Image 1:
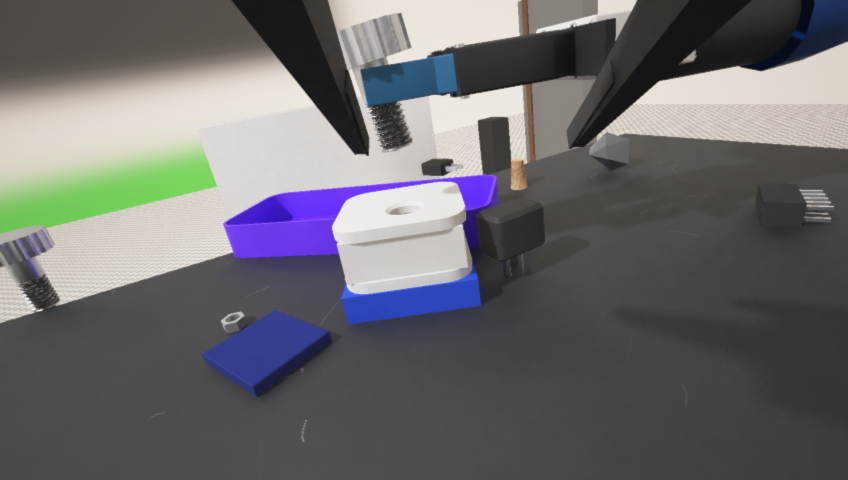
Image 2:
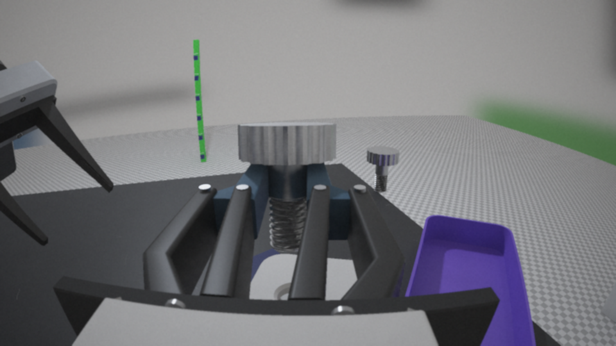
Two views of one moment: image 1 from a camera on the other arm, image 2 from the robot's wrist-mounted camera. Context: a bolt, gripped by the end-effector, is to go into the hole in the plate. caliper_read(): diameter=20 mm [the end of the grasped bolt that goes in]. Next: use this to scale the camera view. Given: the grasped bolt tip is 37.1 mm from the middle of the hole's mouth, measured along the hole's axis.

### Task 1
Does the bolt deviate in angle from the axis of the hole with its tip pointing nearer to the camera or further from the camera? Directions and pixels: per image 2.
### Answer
Nearer
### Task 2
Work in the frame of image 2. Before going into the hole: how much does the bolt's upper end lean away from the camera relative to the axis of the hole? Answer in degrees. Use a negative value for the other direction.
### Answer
+9
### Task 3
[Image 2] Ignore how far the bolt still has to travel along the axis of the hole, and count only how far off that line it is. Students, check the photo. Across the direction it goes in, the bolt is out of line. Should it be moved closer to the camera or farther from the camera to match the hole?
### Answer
Farther
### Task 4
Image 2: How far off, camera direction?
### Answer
2 mm too close to the camera.
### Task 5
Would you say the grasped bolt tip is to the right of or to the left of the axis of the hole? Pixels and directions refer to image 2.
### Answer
Left
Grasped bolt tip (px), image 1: [397, 147]
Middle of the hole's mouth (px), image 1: [404, 207]
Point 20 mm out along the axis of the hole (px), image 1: [398, 176]
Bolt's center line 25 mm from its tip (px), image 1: [382, 103]
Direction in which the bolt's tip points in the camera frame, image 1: [0.30, 0.87, 0.40]
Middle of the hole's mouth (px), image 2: [294, 294]
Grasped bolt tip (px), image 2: [288, 245]
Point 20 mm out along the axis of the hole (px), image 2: [293, 268]
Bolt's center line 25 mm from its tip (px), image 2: [288, 199]
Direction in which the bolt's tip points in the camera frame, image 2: [0.00, 0.98, 0.19]
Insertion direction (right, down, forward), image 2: [0.00, 0.94, 0.34]
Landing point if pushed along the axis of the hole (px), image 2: [290, 297]
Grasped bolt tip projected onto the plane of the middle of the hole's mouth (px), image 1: [408, 207]
